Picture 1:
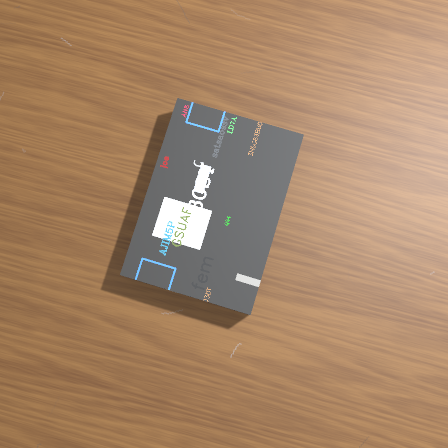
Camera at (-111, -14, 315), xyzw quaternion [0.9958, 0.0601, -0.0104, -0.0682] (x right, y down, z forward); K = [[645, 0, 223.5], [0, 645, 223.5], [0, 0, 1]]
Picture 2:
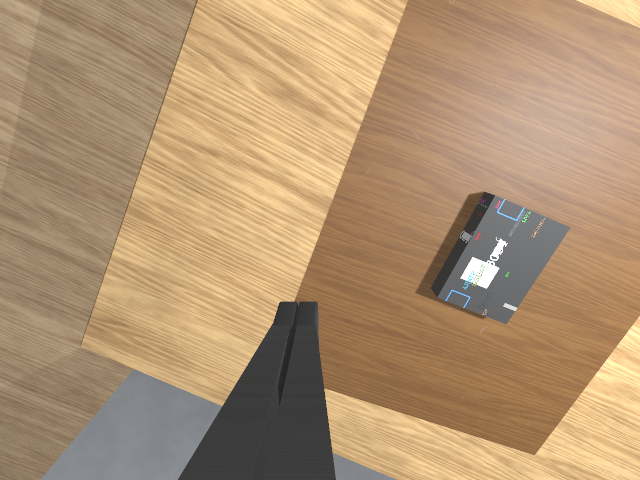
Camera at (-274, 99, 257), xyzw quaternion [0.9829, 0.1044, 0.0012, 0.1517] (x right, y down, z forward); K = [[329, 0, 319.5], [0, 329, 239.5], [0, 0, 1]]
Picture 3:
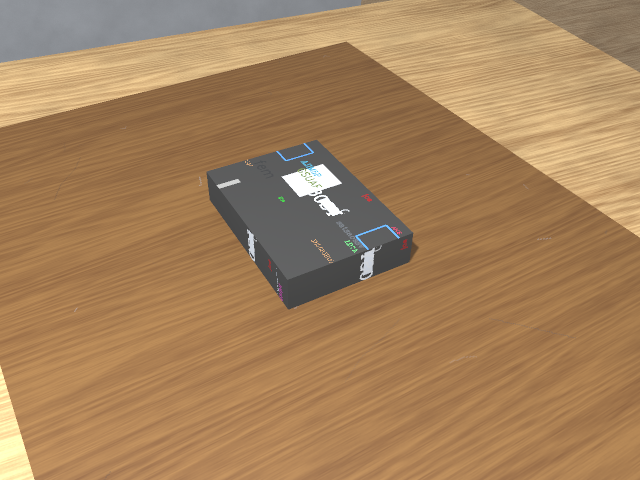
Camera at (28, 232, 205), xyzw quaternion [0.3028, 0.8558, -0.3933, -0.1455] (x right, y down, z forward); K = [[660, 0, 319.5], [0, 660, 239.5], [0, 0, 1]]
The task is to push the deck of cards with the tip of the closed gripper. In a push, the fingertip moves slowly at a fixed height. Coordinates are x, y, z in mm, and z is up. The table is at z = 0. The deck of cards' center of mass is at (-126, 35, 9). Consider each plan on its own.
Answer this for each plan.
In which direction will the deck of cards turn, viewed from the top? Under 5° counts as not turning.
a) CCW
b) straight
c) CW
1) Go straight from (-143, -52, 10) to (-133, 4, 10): b
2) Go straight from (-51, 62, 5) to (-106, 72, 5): a
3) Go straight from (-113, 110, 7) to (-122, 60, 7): b
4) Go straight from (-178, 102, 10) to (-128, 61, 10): c
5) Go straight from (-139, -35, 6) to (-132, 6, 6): b
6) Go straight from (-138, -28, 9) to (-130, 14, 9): b
